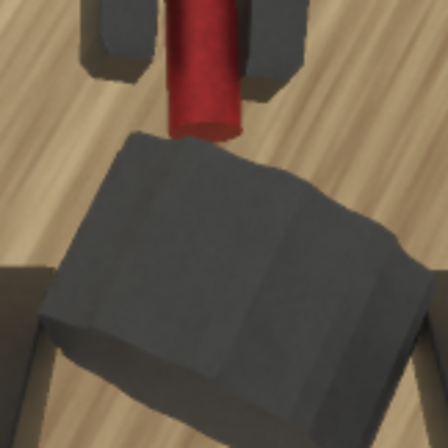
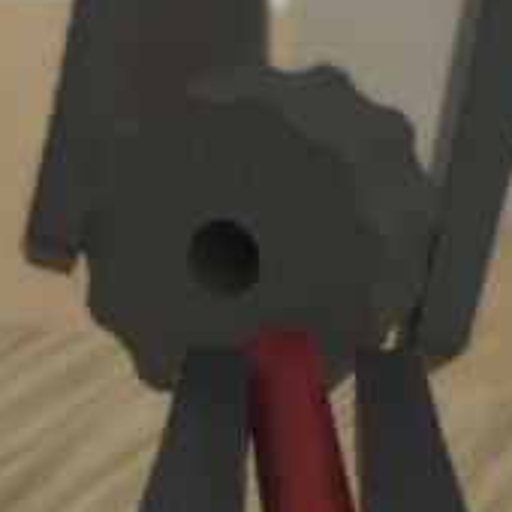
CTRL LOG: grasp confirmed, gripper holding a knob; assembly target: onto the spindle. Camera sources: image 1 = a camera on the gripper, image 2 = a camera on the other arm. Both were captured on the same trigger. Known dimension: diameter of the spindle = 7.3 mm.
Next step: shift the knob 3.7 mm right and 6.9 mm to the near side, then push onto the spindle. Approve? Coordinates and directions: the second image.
Not yet. That move goes the wrong way. Tilt the knob's back end 25.6° left and 10.7° to the near side, pivoting on its leading end. Shift the knob 3.7 mm right and 6.9 mm to the far side. Then guide it straight on.
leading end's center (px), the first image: (276, 222)
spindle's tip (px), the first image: (205, 133)
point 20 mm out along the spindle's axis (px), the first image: (213, 338)
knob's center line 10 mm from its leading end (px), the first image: (230, 318)
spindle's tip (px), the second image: (280, 363)
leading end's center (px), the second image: (224, 258)
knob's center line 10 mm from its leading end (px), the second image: (264, 232)
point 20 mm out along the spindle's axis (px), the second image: (265, 277)
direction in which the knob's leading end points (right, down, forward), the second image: [-0.38, 0.23, -0.90]
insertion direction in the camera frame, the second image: [0.08, 0.36, -0.93]
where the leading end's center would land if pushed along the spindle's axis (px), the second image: (229, 302)
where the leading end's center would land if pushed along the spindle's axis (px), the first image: (270, 116)

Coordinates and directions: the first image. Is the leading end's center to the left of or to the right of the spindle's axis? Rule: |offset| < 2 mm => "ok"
right

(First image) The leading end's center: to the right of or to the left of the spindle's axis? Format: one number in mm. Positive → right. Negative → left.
+6.4
